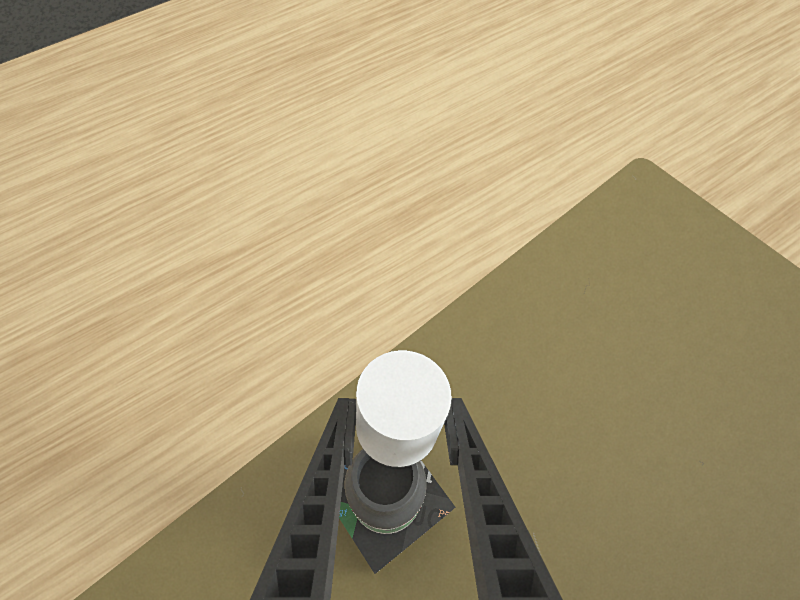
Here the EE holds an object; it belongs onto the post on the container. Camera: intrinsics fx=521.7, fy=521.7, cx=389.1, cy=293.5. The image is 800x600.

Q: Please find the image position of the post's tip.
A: [385, 474]

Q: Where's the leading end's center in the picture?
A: [397, 425]

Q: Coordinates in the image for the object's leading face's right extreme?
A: [437, 425]

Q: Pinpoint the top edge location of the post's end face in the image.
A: [385, 441]

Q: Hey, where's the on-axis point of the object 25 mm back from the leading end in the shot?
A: [402, 399]

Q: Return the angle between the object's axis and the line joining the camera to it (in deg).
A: 19°

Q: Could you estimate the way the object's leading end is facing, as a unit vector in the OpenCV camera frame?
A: [-0.06, 0.55, 0.84]

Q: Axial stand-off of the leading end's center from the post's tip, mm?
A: Hard to tell from nearly end-on: about 6 to 27 mm. A look from the side would help.

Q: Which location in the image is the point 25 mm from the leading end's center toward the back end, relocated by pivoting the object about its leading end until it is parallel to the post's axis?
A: [398, 406]

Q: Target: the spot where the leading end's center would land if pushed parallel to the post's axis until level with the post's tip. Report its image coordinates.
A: [396, 432]

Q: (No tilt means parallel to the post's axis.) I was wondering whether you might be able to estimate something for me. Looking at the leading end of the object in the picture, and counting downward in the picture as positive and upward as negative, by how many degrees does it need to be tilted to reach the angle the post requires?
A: -6°

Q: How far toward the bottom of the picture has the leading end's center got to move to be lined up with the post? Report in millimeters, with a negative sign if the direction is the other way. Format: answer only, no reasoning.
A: 15.4

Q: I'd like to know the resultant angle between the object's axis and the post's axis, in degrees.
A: 7°
